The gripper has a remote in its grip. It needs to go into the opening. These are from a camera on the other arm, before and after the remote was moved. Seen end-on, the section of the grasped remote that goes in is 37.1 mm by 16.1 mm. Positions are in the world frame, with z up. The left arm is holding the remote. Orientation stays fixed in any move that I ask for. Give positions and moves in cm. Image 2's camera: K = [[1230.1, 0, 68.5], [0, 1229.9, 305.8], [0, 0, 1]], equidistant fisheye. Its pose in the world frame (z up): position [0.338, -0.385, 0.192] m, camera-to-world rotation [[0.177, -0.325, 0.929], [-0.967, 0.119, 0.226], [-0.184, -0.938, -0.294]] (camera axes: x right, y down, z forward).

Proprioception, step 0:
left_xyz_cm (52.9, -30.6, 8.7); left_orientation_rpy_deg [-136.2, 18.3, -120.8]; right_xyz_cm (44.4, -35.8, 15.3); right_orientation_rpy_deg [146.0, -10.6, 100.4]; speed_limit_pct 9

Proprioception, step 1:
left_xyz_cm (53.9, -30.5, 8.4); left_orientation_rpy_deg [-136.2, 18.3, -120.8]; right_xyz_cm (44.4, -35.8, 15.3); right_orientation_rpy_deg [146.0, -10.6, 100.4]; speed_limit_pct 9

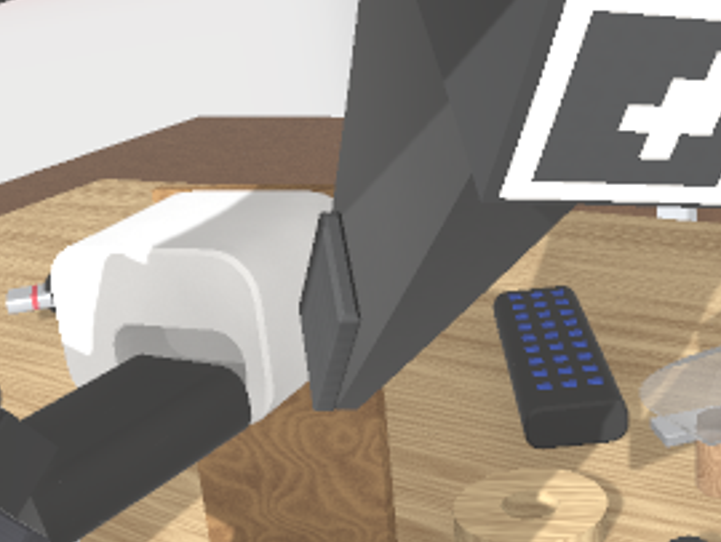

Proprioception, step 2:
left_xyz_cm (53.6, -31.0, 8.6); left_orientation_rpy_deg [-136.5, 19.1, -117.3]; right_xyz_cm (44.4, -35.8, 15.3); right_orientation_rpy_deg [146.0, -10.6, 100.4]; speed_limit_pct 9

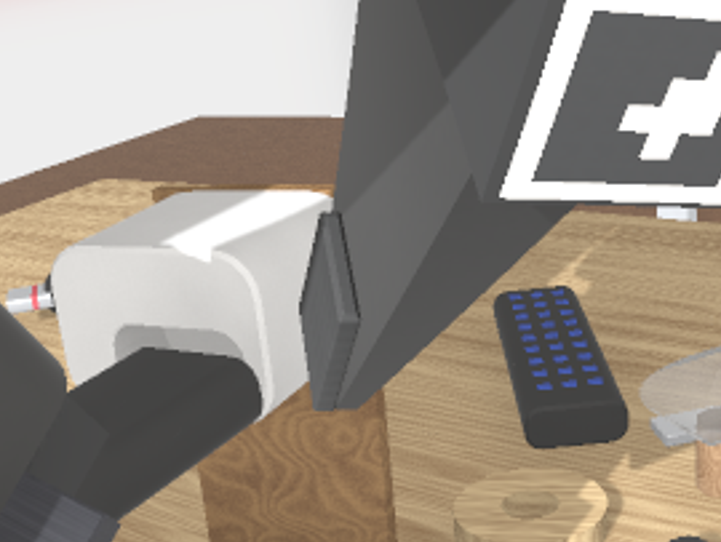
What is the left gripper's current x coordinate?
53.6
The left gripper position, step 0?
(52.9, -30.6, 8.7)
